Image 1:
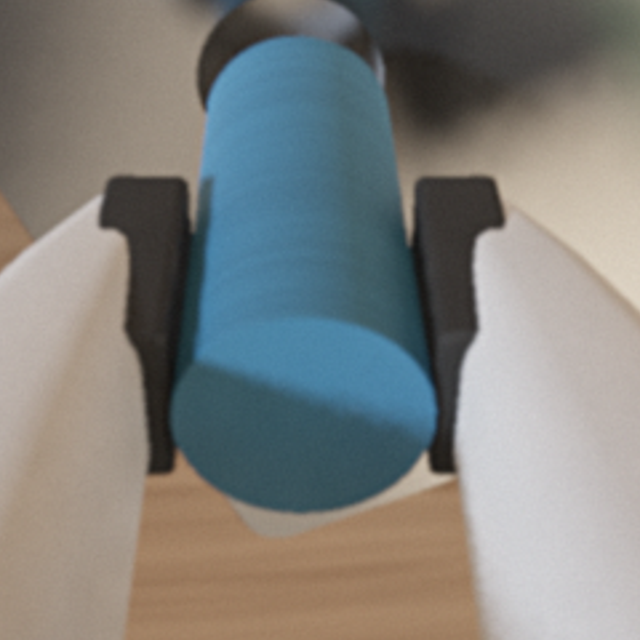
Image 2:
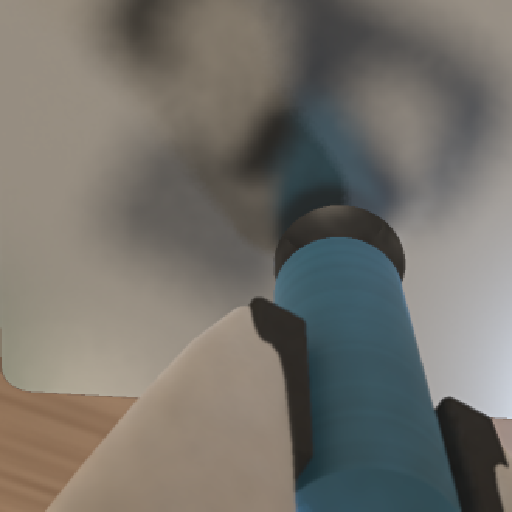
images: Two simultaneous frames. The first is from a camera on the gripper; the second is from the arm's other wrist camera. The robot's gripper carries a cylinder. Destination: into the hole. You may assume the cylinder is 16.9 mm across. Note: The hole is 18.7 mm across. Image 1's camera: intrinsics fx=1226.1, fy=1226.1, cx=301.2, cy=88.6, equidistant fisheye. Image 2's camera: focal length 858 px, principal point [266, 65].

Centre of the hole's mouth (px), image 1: [289, 79]
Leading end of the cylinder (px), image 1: [297, 119]
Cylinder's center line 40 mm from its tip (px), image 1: [303, 403]
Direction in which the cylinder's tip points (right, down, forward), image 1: [-0.01, -0.44, 0.90]
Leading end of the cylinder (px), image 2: [338, 296]
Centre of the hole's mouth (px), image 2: [339, 266]
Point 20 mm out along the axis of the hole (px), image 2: [351, 348]
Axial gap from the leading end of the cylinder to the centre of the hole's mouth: 8.8 mm
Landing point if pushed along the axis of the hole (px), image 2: [333, 263]
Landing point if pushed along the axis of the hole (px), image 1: [298, 78]

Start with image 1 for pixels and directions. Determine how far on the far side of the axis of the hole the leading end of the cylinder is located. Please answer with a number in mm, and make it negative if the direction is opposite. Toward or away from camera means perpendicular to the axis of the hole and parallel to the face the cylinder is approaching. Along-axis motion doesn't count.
-0.1

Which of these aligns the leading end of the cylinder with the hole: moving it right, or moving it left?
Left

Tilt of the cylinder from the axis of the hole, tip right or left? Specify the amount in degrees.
Left, 1°

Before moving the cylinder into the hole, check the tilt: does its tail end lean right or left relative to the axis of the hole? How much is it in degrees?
Right, 1°

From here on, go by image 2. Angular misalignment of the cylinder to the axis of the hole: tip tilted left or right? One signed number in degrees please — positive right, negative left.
+1
